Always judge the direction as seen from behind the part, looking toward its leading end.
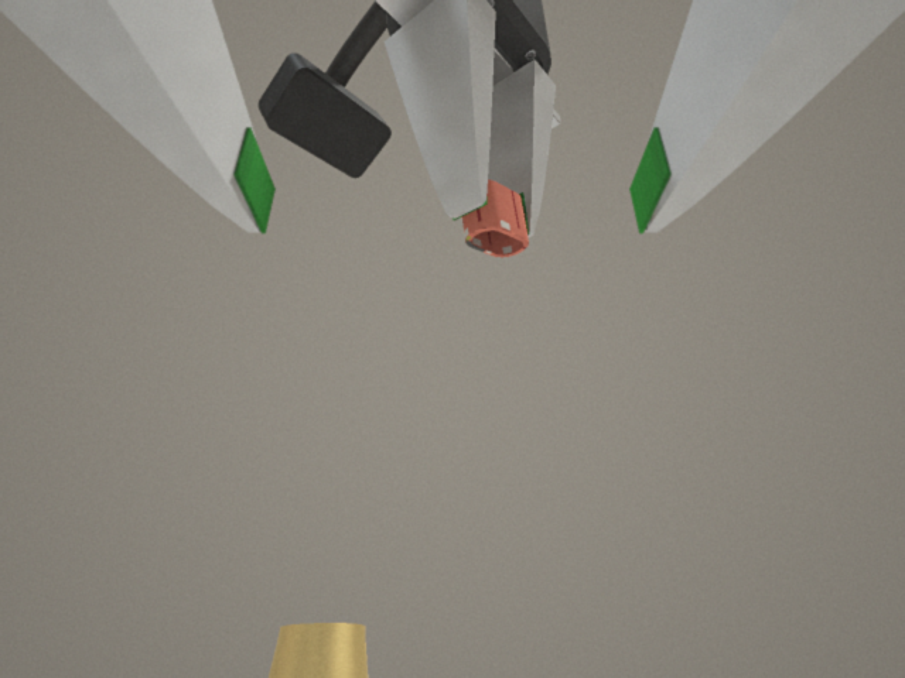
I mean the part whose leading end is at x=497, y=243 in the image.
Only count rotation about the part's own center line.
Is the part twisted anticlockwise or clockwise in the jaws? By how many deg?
clockwise, 7.0 degrees
